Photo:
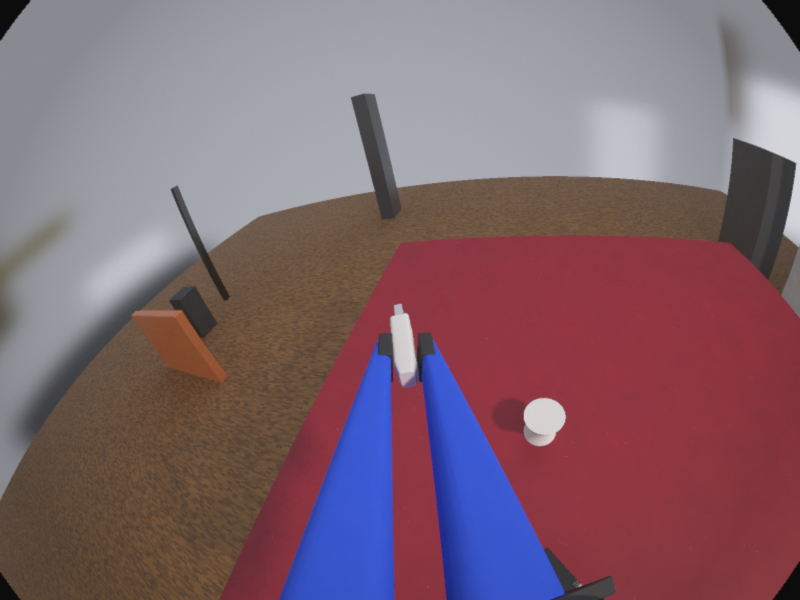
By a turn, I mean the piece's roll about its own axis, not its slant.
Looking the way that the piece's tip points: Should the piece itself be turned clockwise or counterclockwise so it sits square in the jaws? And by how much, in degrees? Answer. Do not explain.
clockwise, 12 degrees
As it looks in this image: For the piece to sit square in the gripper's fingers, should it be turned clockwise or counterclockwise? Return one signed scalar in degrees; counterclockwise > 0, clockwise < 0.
-12
